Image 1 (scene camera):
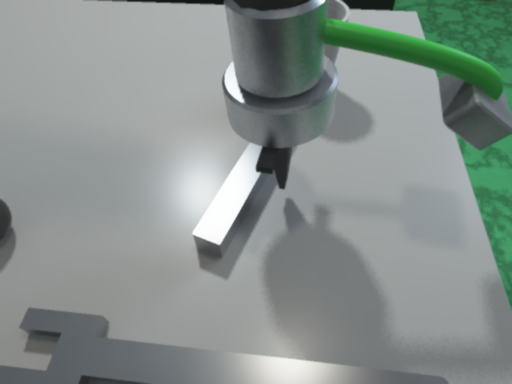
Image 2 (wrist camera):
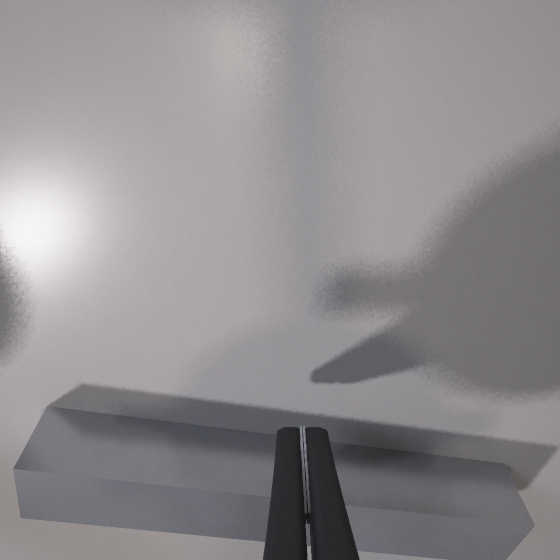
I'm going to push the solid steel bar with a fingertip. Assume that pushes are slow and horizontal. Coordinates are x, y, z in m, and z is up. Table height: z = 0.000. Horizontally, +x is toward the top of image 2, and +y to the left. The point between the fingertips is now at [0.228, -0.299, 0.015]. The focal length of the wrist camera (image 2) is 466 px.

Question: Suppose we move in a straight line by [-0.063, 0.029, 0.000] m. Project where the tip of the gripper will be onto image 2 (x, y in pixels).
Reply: [217, 549]

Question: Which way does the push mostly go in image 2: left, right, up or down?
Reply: down

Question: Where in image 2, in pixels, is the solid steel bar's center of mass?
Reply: [282, 488]

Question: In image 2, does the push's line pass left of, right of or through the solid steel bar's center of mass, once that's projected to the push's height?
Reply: Left of it

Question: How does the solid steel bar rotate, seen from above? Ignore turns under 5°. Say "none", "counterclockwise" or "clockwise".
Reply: counterclockwise

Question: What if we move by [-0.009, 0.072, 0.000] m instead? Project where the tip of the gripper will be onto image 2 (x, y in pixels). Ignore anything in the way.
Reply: [59, 453]
